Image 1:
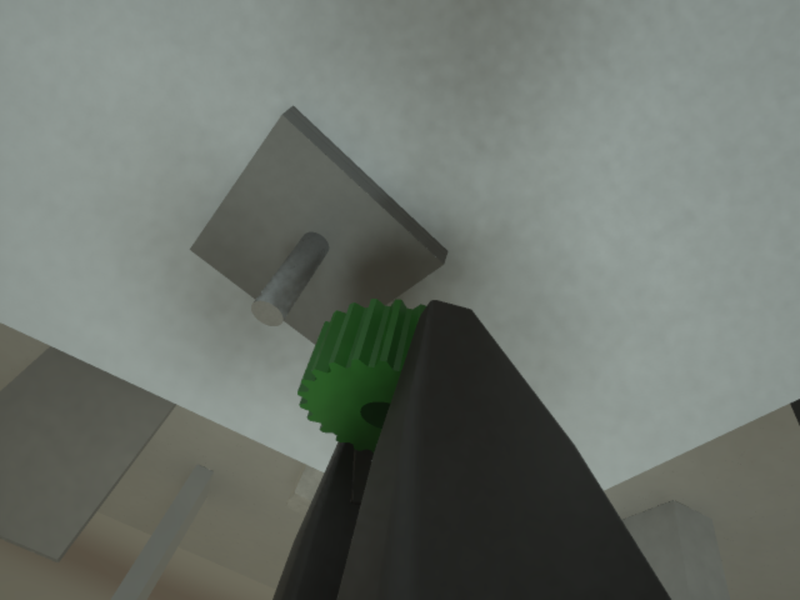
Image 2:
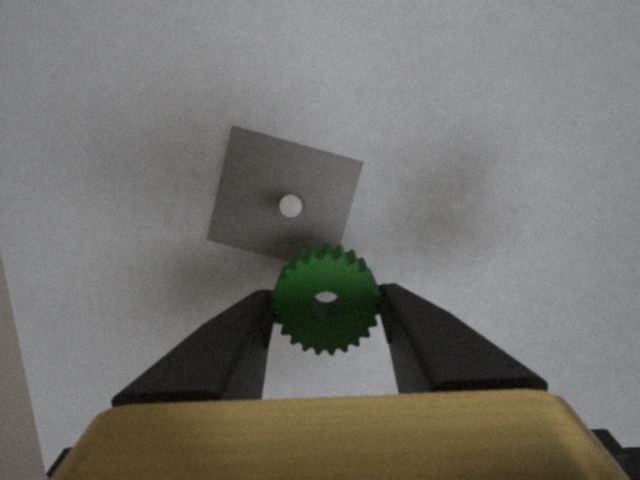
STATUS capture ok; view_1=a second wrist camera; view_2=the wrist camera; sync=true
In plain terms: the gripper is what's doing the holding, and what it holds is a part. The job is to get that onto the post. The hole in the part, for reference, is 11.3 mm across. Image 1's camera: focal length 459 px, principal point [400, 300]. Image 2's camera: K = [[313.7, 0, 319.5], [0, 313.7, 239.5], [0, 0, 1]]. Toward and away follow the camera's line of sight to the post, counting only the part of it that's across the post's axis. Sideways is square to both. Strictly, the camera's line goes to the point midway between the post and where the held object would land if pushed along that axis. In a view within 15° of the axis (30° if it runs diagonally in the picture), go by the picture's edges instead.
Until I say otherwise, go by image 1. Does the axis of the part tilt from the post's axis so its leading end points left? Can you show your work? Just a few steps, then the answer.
Leading end at [399, 357]
10 mm back along its center line: [391, 392]
If it were straight, that would be at [387, 390]
The difference has a component of 4.5 px right
At about 4.47 px/mm, that's 4.5 / 4.47 = 1.0 mm
Its tail end leans asin(1.0 / 10) = 6° that way, so its leading end points left
=> yes
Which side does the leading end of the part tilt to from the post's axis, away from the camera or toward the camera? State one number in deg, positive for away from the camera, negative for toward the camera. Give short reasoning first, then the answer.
Leading end at [399, 357]
10 mm back along its center line: [391, 392]
If it were straight, that would be at [387, 390]
The difference has a component of 0.4 px away from the camera
At about 2.71 px/mm, that's 0.4 / 2.71 = 0.1 mm
Its tail end leans asin(0.1 / 10) = 1° that way, so its leading end points toward the camera
=> -1
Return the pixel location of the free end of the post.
[267, 313]
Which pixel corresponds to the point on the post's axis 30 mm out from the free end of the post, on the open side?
[199, 411]
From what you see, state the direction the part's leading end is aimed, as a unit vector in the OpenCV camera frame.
[0.18, -0.70, 0.69]
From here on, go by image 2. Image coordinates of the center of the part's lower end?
[326, 289]
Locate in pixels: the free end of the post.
[290, 206]
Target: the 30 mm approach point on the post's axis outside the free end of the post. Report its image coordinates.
[280, 209]
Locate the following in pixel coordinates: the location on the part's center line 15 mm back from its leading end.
[326, 305]
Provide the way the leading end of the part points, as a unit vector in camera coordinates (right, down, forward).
[0.02, -0.24, 0.97]
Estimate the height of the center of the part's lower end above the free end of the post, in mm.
3.5 mm
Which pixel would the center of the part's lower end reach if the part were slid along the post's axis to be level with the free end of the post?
[326, 286]
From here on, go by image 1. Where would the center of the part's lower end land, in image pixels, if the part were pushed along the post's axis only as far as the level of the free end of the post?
[403, 346]
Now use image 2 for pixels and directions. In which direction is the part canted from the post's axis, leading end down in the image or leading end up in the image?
up
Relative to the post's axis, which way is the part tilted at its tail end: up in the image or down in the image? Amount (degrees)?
down, 6 degrees
